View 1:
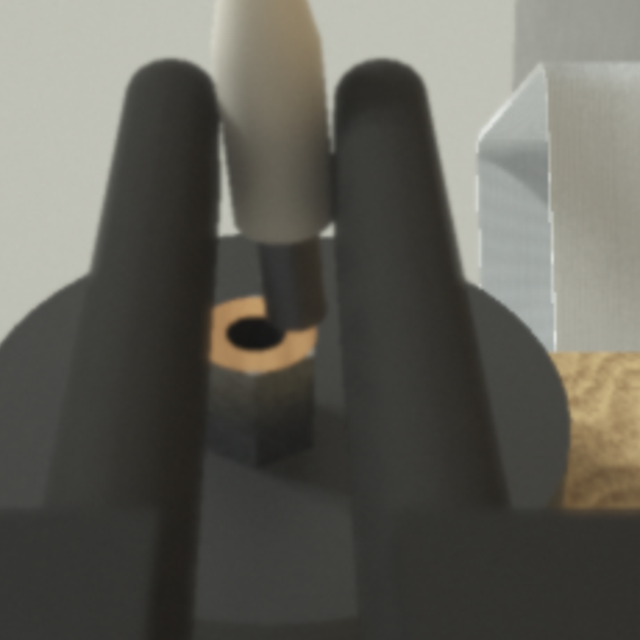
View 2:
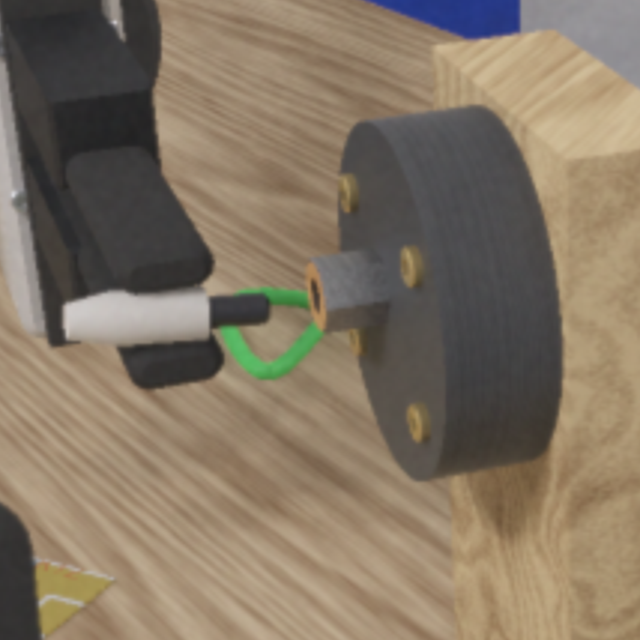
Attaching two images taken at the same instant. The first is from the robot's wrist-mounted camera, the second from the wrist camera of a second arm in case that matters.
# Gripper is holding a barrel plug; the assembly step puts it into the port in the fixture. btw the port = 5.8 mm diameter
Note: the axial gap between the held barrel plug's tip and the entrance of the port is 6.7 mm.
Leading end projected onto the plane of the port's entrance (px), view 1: (296, 380)
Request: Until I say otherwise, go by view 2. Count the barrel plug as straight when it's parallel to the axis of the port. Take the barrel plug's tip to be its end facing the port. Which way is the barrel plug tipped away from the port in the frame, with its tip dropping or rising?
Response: dropping
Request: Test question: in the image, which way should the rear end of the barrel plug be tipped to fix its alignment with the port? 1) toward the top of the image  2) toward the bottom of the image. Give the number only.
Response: 2
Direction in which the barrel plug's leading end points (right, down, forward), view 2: [0.95, -0.10, 0.28]
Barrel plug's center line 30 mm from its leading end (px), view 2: (90, 320)
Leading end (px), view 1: (296, 319)
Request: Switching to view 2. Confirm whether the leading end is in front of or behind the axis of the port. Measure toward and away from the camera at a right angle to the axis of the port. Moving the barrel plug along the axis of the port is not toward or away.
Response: Behind
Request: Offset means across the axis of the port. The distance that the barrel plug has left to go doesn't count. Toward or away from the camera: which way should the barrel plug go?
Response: Toward the camera
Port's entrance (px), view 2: (316, 296)
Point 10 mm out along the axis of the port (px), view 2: (257, 305)
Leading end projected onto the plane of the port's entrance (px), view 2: (306, 301)
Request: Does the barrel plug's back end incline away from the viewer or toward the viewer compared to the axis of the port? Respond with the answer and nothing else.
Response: Toward
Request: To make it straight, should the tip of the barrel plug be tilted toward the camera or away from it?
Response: The tip should be tilted 2° toward the camera.
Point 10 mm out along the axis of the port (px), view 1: (254, 244)
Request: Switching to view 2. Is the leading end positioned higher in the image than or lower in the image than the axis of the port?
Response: Lower
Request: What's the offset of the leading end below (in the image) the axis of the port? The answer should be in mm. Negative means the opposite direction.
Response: 1
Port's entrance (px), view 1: (255, 333)
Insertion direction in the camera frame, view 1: [0.00, 0.89, 0.46]
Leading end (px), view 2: (268, 308)
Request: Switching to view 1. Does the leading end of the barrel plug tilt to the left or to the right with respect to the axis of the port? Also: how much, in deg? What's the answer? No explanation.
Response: Right, 6 deg
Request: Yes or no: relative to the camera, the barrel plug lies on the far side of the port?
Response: No
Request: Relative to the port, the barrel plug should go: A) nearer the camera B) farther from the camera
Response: B
